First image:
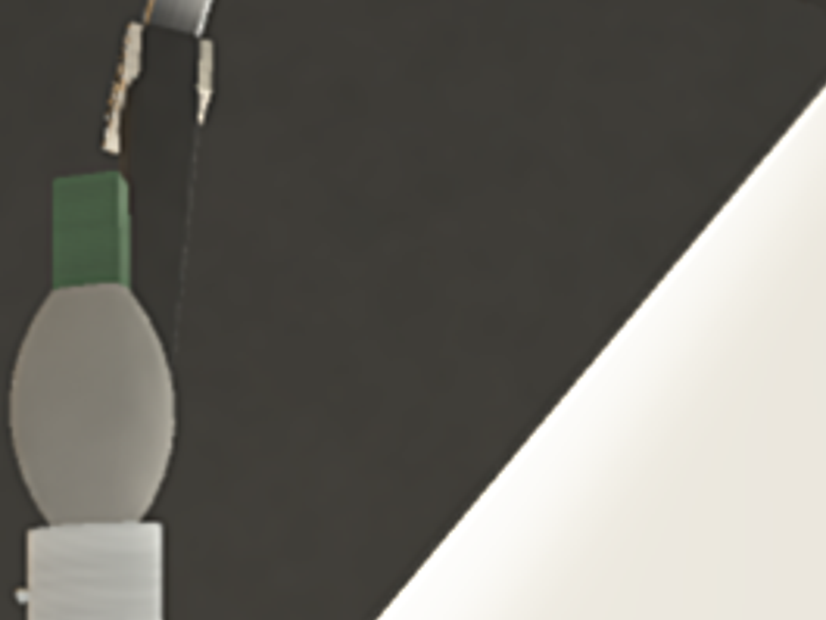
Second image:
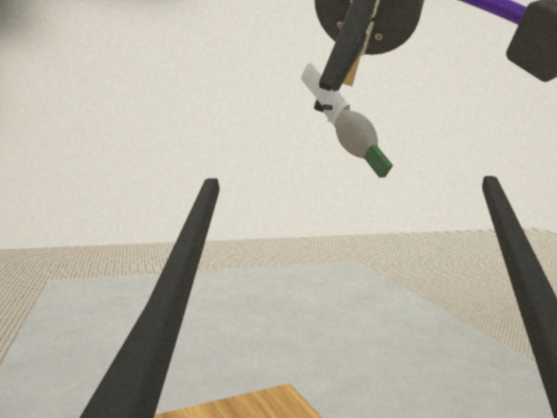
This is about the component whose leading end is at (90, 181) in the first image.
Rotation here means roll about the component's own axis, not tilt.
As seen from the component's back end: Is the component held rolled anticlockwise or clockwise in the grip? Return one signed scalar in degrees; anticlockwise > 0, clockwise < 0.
16
